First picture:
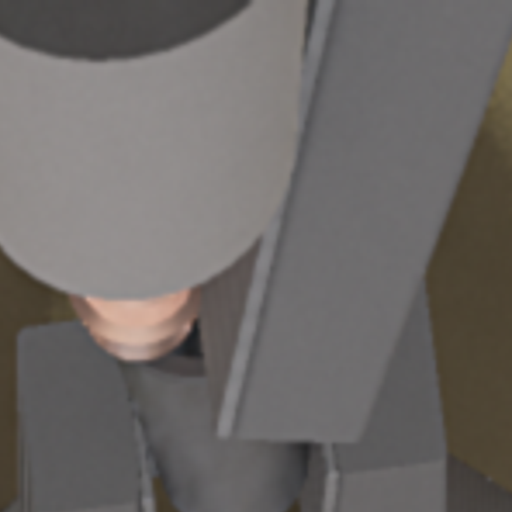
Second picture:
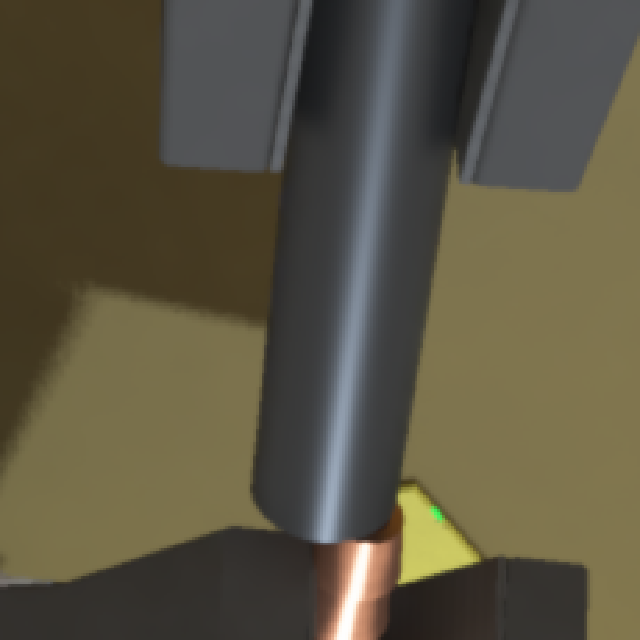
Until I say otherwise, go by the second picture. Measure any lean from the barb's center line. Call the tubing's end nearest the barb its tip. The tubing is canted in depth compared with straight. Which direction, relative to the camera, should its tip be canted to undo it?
Away from the camera
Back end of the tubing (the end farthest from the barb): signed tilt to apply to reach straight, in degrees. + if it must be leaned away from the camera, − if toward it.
-4°
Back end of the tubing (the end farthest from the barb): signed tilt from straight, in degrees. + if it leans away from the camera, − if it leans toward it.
4°
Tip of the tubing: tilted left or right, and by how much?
Right by 4°
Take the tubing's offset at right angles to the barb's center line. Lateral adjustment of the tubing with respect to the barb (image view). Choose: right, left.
Right
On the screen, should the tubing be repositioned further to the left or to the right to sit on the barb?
It should be repositioned further to the right.
